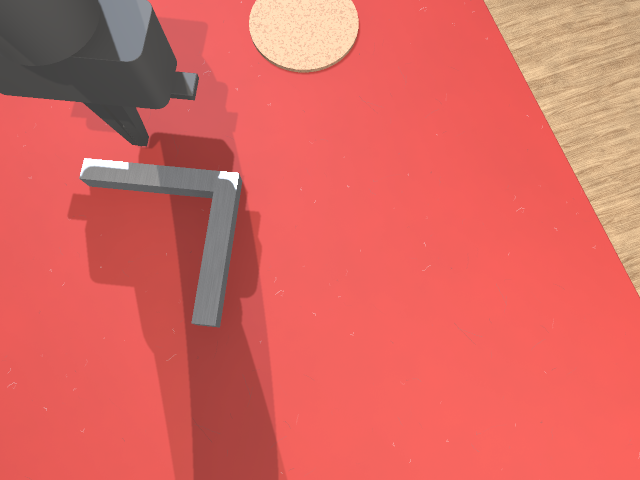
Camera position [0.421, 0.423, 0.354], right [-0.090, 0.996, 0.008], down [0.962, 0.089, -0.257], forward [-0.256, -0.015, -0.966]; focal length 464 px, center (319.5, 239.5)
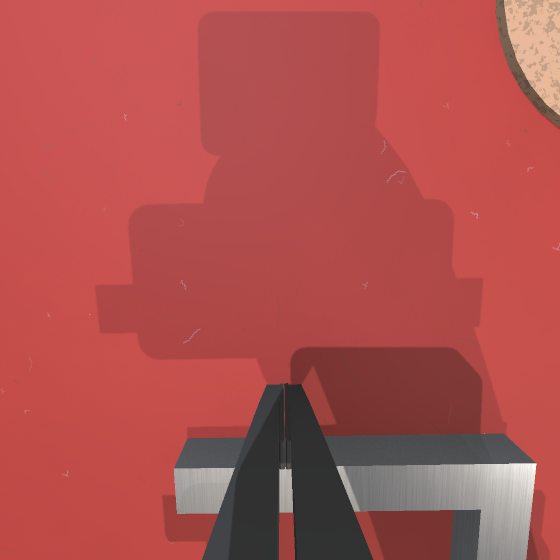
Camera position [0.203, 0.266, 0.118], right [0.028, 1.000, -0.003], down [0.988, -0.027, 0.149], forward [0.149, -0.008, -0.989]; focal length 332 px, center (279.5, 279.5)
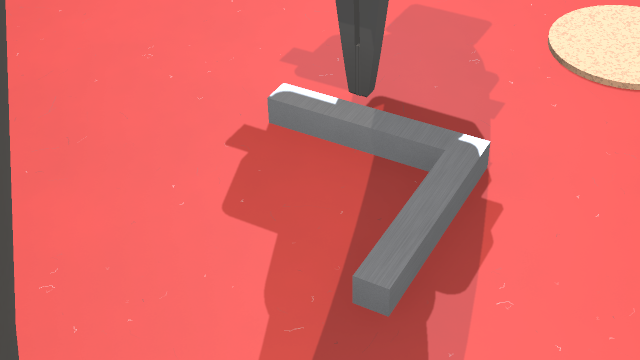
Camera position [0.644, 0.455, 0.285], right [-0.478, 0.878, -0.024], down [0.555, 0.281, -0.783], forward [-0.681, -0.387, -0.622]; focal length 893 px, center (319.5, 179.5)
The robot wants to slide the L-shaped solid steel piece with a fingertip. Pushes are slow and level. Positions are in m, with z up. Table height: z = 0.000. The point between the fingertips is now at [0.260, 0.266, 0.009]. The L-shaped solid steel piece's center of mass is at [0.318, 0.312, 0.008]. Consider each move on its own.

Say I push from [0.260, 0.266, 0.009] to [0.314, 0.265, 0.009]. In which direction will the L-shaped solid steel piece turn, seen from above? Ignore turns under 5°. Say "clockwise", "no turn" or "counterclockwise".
counterclockwise

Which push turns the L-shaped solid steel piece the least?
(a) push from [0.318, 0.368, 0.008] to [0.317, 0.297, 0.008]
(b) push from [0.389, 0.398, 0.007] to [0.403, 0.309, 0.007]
(a)

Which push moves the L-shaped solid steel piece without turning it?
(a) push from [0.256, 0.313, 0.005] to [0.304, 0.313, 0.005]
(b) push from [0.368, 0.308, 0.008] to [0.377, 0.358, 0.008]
(a)

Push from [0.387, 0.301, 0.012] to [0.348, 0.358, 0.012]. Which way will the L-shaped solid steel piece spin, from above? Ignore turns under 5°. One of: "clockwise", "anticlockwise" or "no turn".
anticlockwise

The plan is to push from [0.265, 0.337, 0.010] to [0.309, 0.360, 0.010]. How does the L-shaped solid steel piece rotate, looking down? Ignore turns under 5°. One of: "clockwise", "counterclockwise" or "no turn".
clockwise

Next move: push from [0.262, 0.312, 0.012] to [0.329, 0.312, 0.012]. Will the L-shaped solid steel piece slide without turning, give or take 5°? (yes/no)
yes

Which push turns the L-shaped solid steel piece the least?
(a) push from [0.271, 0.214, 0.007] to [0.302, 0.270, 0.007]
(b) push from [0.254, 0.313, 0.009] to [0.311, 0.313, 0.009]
(b)

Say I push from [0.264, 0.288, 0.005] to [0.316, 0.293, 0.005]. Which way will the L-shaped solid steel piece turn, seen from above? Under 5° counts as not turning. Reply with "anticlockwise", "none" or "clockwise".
anticlockwise

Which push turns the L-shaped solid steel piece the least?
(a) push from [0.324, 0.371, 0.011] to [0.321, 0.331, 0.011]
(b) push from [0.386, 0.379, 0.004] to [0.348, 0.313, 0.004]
(a)

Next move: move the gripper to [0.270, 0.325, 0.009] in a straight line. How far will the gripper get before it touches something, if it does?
All the way

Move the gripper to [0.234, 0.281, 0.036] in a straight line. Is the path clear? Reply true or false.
true

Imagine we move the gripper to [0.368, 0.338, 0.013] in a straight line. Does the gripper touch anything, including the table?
Yes

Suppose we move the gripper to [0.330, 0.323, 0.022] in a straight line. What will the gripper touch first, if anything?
The L-shaped solid steel piece
